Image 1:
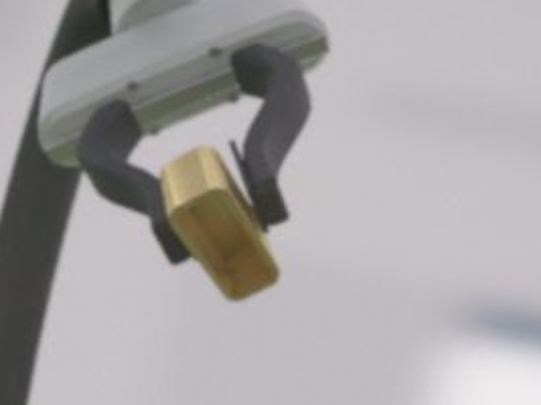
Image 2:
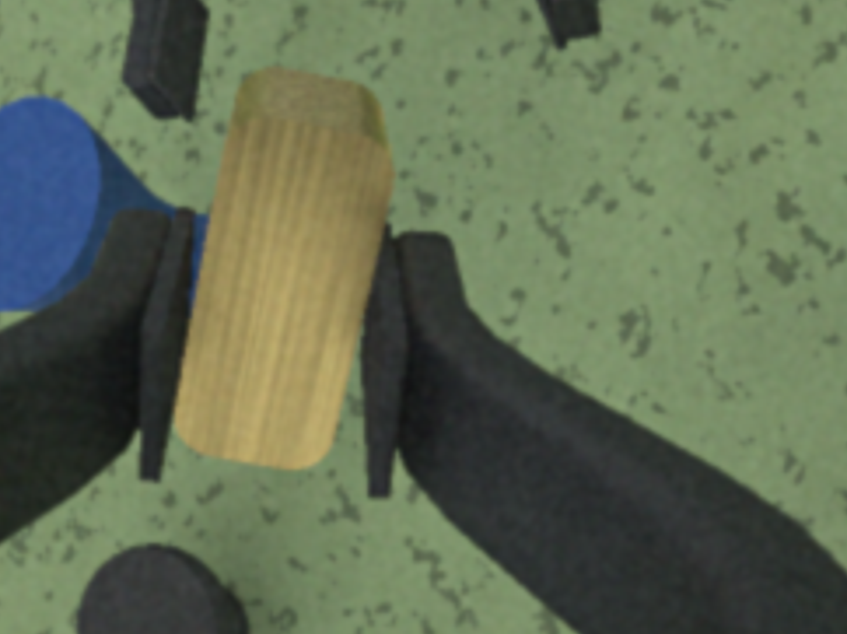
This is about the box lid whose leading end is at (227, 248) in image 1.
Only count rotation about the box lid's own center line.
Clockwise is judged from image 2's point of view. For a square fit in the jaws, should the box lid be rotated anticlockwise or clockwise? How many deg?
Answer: Anticlockwise, 7°
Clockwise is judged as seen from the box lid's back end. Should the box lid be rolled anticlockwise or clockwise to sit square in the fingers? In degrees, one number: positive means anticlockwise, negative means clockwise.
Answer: 7
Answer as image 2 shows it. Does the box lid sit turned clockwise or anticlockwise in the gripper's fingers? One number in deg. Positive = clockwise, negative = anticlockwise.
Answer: 7
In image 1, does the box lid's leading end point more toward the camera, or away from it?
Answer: Toward
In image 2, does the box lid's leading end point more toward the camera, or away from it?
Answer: Away
